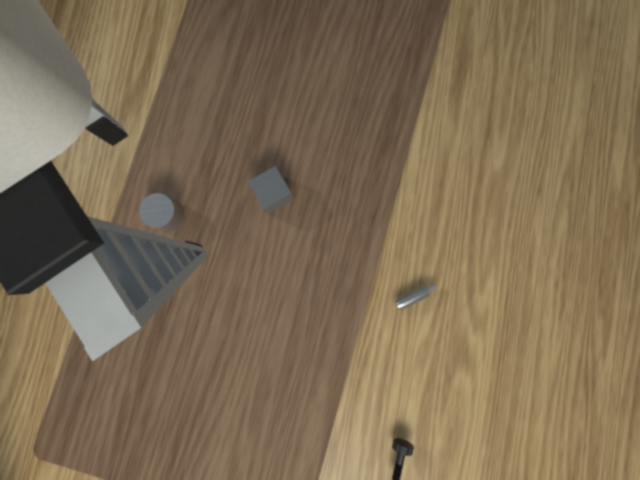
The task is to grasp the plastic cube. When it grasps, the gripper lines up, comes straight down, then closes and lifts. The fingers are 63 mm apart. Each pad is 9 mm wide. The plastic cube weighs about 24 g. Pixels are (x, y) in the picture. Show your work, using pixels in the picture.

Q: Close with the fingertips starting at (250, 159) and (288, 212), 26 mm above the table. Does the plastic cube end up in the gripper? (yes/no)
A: Way in: clear.
The fingers overlap it by 4 mm from their tips.
Width at the pads: 30 mm
Once gripped, the pads press on it head-on.
Weight: about 24 g
Center of mass: (271, 191), 1 mm horizontally from the middle of where it's gripped
The pads can hold that.
Answer: yes
